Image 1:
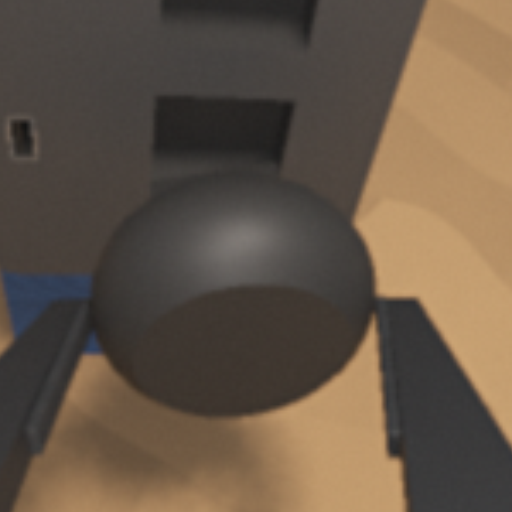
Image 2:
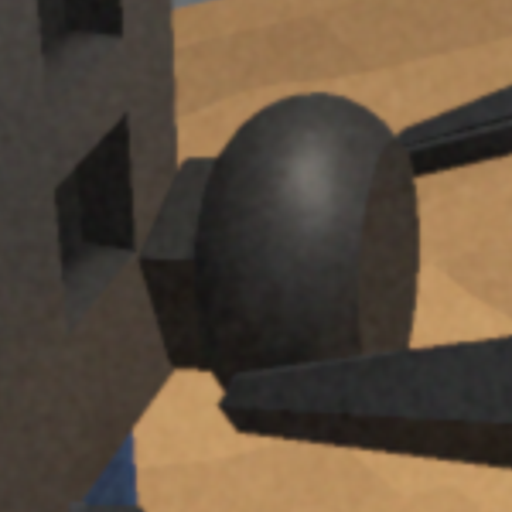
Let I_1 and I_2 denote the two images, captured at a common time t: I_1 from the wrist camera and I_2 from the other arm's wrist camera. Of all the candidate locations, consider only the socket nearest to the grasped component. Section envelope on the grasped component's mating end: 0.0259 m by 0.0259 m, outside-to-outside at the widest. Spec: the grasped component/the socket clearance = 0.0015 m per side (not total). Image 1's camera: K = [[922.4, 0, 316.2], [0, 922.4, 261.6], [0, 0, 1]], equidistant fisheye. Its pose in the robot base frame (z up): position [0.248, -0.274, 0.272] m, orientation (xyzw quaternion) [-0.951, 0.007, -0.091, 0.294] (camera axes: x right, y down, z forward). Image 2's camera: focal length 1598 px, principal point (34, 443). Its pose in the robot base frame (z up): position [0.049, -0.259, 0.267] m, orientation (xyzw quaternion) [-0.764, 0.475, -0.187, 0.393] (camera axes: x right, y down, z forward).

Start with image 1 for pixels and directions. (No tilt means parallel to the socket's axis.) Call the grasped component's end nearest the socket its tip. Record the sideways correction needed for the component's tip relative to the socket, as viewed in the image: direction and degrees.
Right, 5°
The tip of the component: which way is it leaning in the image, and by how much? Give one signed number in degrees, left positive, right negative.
5°
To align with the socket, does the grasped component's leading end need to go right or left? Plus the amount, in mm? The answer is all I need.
right, 0.6 mm
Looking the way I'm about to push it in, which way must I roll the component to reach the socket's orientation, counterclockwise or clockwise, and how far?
Clockwise, 11°.
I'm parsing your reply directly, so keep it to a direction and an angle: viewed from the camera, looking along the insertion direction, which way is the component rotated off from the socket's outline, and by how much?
counterclockwise 11°
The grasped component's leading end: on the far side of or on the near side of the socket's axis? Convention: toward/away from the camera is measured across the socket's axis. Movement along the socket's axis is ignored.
far side
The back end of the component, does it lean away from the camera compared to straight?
No
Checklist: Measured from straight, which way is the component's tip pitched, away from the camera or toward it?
The tip is pitched 7° away from the camera.
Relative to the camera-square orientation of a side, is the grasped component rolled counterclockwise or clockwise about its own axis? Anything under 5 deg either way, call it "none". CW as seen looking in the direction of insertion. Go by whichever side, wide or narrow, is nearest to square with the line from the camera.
none
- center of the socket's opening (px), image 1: (219, 144)
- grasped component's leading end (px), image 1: (219, 212)
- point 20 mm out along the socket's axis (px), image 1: (222, 218)
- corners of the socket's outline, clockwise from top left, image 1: (155, 95), (296, 100), (276, 188), (150, 184)
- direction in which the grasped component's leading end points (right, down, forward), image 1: [-0.19, -0.75, 0.64]
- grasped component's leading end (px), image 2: (175, 263)
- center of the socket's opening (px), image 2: (97, 222)
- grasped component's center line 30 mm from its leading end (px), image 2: (345, 269)
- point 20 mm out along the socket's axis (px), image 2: (204, 242)
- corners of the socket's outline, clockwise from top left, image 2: (127, 110), (135, 251), (67, 335), (54, 189)
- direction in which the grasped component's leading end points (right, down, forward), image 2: [-0.90, -0.08, 0.43]
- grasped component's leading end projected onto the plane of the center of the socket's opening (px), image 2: (99, 249)
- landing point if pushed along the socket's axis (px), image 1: (217, 160)
